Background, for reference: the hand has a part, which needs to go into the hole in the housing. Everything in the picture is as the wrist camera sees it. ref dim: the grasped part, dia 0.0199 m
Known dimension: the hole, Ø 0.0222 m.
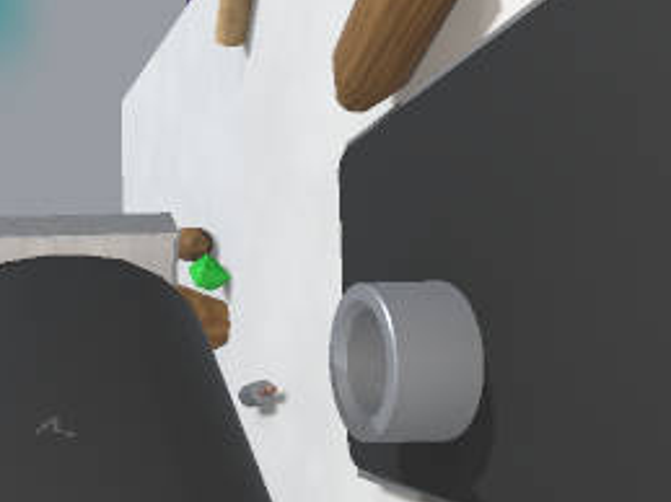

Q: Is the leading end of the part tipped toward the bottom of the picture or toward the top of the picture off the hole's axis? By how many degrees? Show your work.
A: Leading end at (224, 323)
10 mm back along its center line: (181, 324)
If it were straight, that would be at (181, 324)
The difference has a component of 0.2 px toward the bottom of the picture
At about 4.32 px/mm, that's 0.2 / 4.32 = 0.0 mm
Its tail end leans asin(0.0 / 10) = 0° that way
So: 0°

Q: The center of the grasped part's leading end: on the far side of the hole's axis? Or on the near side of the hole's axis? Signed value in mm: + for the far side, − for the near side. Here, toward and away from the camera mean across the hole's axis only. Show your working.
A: Leading end at (224, 323), hole at (358, 362)
Gap along the axis ≈ 23.7 mm
Pushed straight in, it lands at (325, 320)
Its miss has a component of 31.1 px to the far side
Scale that way ≈ 1.77 px/mm
Offset = 31.1 / 1.77 = 17.6 mm
So: +17.6

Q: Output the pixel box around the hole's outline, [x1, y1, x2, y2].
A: [337, 309, 382, 416]

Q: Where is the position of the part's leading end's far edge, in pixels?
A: (219, 323)

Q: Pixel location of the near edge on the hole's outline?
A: (382, 364)

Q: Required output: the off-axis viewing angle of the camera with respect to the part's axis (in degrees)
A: 76°
